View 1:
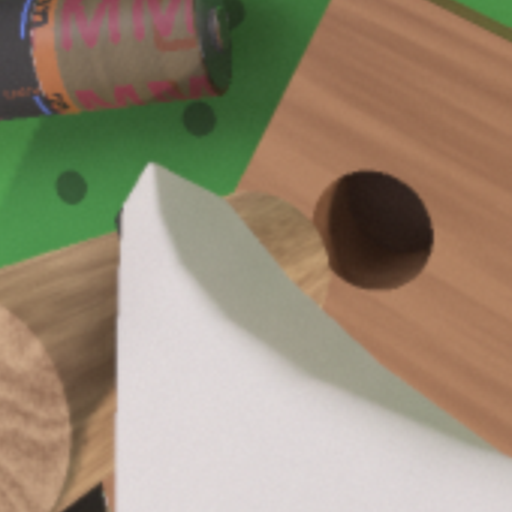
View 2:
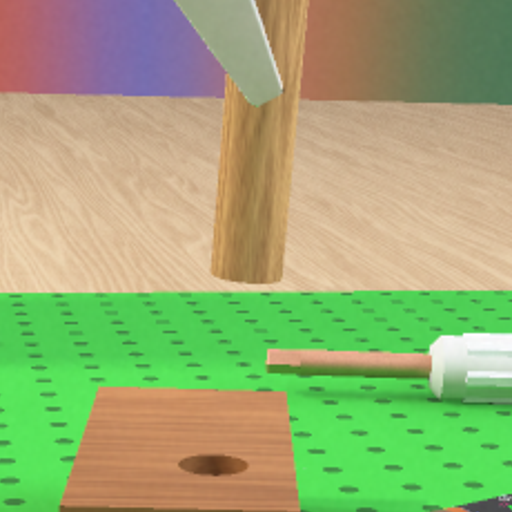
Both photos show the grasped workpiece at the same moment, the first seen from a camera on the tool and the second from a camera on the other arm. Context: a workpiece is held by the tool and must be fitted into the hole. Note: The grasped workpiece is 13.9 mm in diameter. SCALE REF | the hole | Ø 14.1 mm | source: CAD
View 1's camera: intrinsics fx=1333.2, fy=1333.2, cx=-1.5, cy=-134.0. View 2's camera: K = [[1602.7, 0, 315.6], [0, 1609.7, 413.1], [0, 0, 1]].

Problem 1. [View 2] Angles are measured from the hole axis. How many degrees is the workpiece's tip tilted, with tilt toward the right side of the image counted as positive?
-3°
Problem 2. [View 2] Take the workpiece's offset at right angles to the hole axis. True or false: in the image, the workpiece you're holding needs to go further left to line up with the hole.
True
